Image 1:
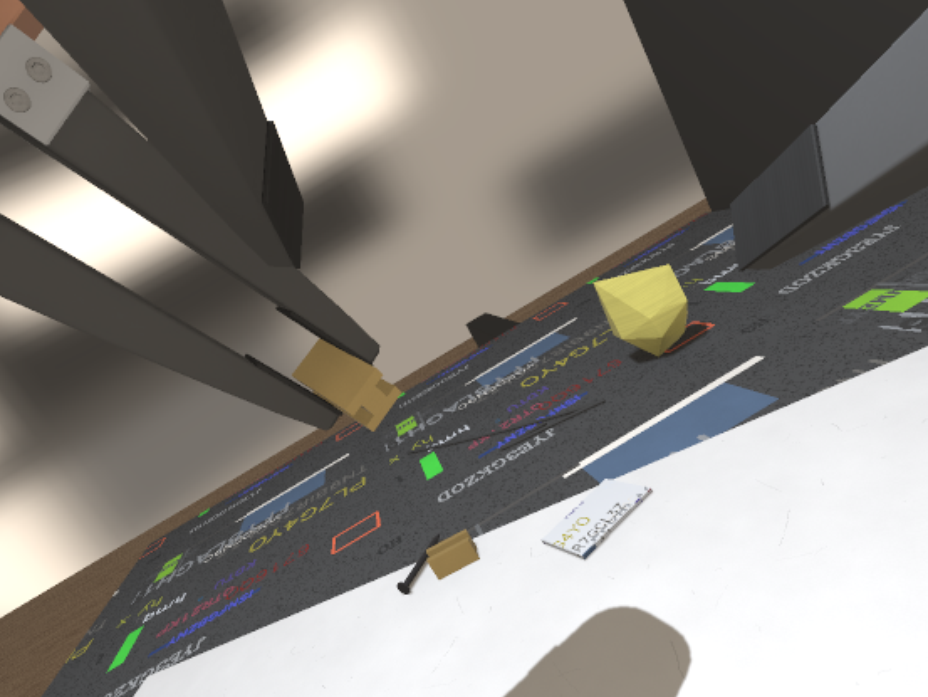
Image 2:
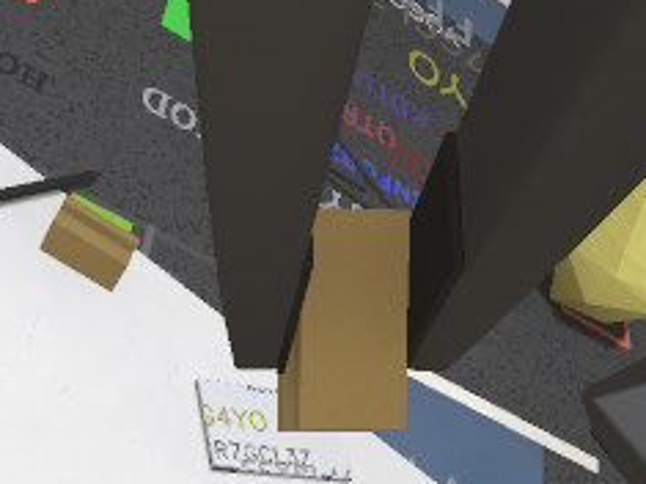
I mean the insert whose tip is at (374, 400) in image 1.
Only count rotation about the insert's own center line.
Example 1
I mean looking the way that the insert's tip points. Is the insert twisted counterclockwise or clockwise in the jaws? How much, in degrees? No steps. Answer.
counterclockwise, 6°
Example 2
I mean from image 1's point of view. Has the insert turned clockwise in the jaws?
yes
